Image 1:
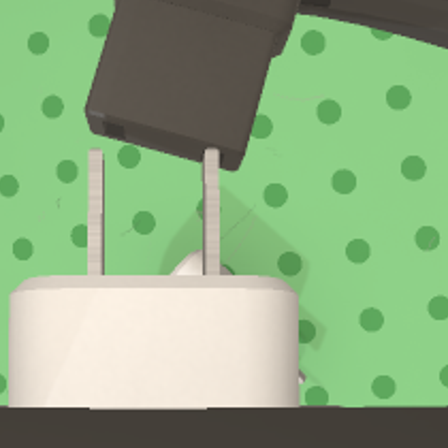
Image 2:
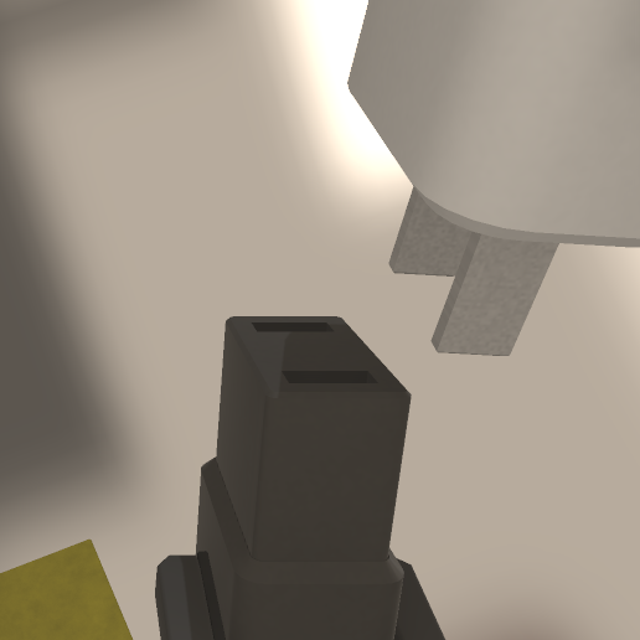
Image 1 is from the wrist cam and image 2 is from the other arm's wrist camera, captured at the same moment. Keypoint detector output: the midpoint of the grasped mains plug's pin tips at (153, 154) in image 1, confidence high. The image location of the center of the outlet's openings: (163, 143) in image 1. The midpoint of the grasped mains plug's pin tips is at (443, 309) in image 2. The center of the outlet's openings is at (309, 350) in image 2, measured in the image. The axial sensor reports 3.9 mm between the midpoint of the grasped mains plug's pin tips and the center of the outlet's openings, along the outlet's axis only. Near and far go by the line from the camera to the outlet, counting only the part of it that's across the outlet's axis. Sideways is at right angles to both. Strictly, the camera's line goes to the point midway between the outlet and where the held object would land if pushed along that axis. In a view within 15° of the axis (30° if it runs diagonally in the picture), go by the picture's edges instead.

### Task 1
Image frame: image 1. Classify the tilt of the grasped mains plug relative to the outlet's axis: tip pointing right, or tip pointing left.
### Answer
left
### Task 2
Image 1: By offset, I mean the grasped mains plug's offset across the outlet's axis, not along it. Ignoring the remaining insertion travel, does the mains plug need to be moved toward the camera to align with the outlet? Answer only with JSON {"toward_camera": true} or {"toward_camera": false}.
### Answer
{"toward_camera": false}
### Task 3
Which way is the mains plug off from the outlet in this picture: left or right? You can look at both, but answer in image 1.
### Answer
left
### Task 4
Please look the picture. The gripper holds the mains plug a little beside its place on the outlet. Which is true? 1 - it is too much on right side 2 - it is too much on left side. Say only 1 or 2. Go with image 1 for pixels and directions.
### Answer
2
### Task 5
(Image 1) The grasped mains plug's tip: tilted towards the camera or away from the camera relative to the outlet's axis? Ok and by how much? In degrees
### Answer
4.6 deg away
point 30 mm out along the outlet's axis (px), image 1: (96, 376)
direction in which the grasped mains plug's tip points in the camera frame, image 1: [0.00, -1.00, 0.08]
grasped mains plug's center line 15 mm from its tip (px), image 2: (500, 158)
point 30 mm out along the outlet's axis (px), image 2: (345, 6)
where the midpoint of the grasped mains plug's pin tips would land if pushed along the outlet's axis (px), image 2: (437, 349)
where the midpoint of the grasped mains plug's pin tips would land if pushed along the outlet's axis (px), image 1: (162, 121)
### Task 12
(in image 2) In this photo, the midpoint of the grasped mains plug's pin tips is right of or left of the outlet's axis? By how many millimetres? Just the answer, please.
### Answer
11.1 mm right
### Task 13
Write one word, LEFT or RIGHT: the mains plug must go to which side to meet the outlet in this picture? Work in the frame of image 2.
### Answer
LEFT
